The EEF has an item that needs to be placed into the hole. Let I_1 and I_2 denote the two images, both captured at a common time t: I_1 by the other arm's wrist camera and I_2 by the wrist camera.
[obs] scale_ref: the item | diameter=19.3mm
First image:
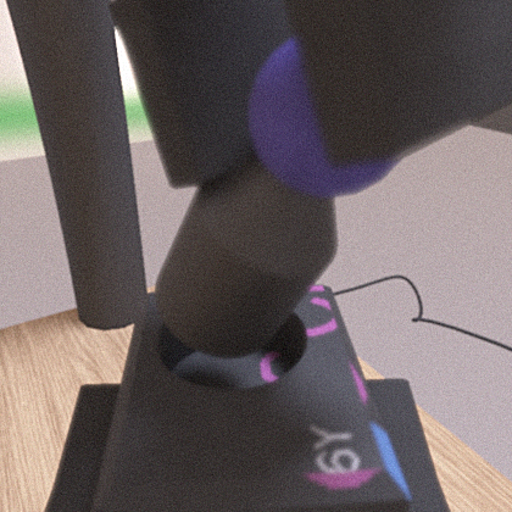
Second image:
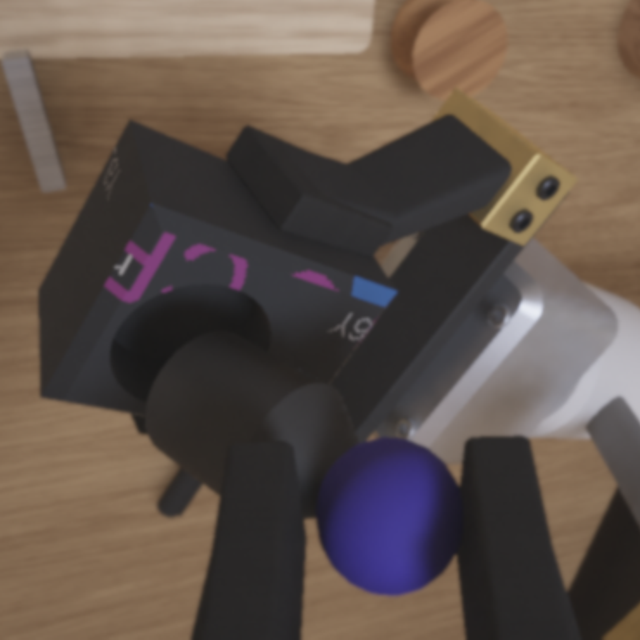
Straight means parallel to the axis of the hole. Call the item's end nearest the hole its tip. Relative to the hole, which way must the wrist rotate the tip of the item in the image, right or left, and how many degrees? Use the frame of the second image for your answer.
Right, 29 degrees
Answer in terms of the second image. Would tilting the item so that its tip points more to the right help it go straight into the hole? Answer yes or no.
yes
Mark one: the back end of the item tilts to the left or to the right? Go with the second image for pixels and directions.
right
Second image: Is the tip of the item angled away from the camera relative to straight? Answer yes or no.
yes
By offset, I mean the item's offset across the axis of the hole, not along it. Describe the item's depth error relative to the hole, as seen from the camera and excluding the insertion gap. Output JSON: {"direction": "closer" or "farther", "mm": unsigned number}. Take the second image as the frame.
{"direction": "farther", "mm": 2.3}
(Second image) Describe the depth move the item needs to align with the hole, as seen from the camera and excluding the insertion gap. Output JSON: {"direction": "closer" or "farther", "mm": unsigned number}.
{"direction": "closer", "mm": 2.3}
